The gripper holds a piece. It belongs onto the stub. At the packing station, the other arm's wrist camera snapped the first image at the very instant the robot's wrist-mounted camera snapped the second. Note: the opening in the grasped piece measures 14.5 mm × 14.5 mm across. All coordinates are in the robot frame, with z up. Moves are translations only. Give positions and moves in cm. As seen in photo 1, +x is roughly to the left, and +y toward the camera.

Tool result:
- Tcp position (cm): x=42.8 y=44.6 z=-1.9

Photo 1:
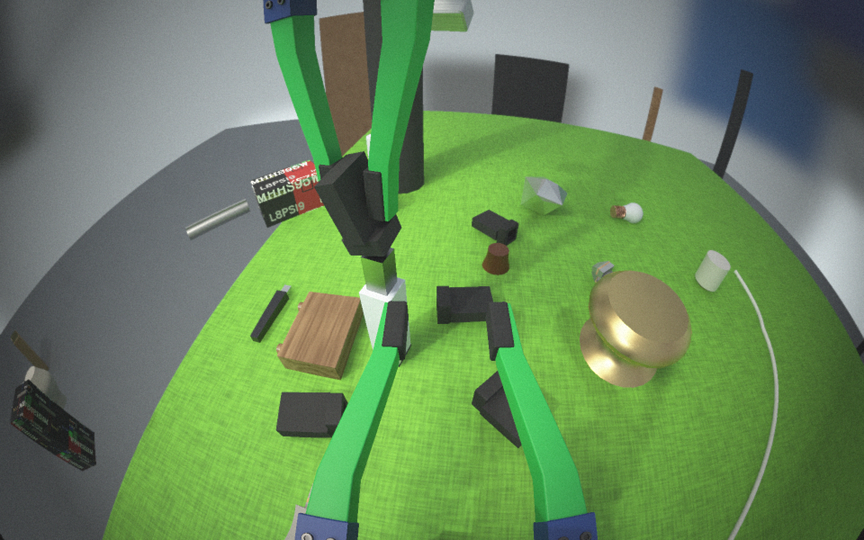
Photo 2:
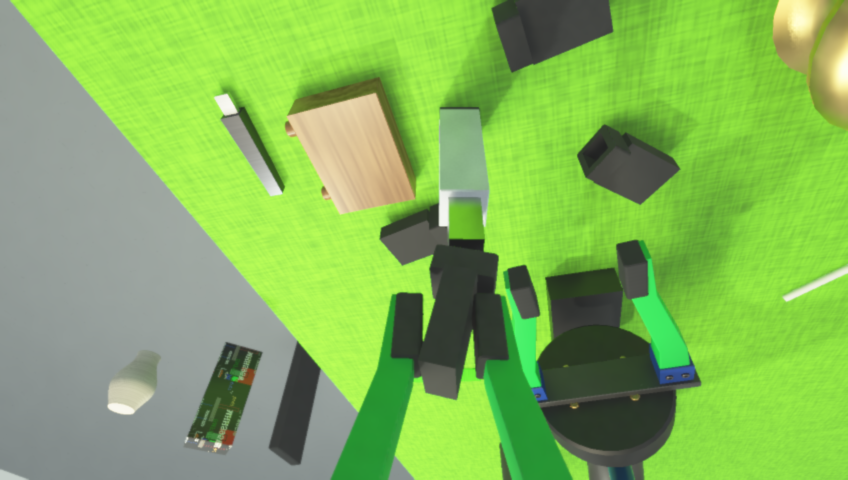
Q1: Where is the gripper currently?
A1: x=42.8 y=44.6 z=-1.9
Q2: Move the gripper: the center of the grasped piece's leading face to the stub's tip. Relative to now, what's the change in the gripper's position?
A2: x=0.0 y=0.0 z=-0.8
